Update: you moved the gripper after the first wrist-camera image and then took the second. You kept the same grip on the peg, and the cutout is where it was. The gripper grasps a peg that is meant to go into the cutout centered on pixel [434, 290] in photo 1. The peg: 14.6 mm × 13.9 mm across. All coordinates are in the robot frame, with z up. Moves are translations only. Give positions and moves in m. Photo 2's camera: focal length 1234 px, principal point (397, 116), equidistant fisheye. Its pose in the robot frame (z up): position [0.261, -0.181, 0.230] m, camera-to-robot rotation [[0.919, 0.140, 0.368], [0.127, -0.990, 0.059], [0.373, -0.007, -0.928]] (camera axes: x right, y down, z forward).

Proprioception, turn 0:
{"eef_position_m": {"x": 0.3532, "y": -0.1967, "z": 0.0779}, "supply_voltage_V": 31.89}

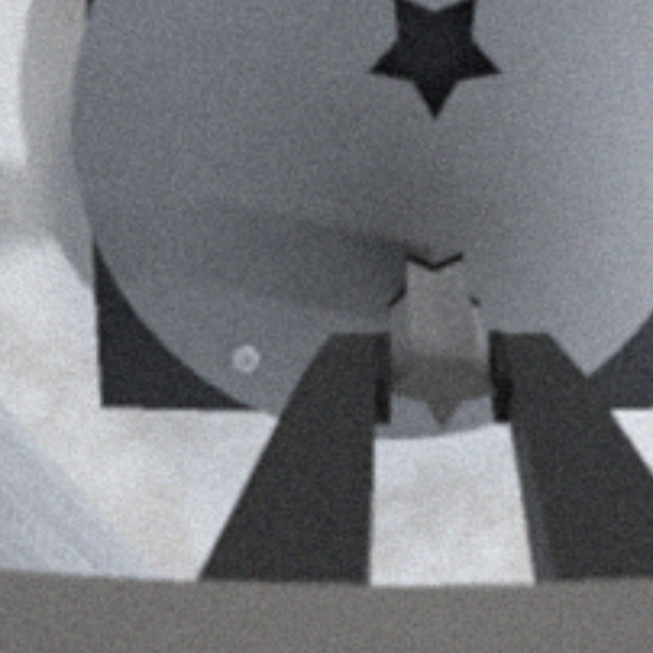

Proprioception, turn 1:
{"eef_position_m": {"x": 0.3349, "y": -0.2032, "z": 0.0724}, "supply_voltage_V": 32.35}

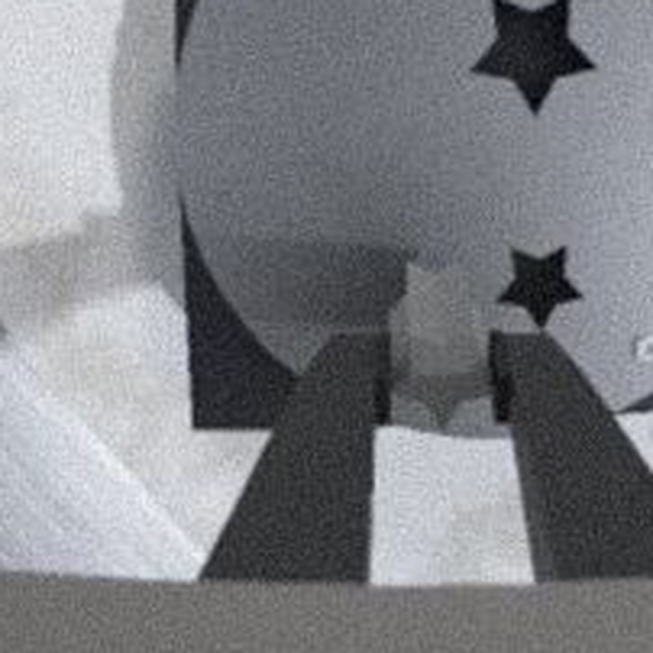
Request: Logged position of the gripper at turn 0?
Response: {"x": 0.3532, "y": -0.1967, "z": 0.0779}

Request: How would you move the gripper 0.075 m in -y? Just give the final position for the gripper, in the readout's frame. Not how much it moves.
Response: {"x": 0.3349, "y": -0.2782, "z": 0.0724}
